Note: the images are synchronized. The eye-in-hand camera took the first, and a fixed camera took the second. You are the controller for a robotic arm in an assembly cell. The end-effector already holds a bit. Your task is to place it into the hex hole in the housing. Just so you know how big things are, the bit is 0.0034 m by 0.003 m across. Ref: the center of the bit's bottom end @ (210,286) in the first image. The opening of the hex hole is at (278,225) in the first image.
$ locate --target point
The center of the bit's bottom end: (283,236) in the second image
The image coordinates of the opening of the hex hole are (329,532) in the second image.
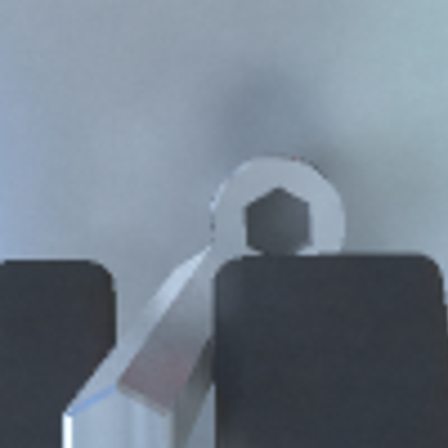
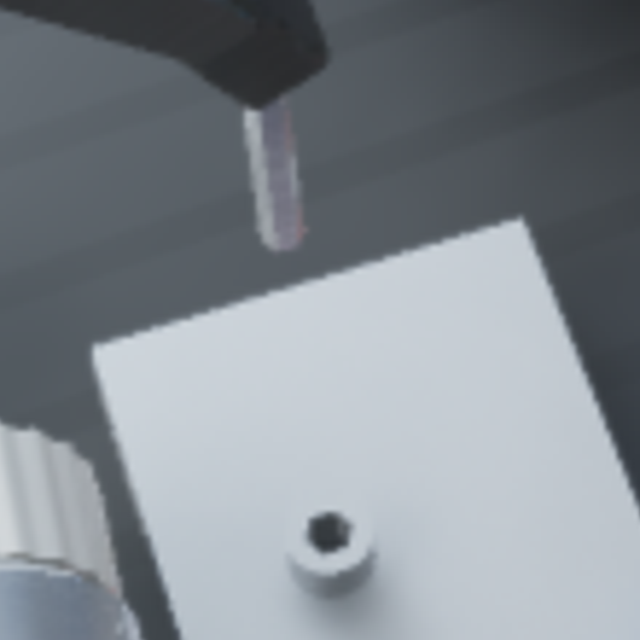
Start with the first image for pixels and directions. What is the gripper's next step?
Tilt the bit's rear end 4 degrees right, pivoting on its tip. Move the bit 4.4 mm right. Then guide it straight in.
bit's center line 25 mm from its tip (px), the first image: (176,345)
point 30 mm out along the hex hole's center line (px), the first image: (303,269)
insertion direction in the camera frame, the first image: [0.00, -0.08, 1.00]
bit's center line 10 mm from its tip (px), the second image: (272,155)
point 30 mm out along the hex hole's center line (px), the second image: (306,337)
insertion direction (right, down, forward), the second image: [0.00, 0.67, 0.74]
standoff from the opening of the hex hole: 37.9 mm
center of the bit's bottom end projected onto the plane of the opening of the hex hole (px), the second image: (313,488)
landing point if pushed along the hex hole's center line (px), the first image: (199,227)
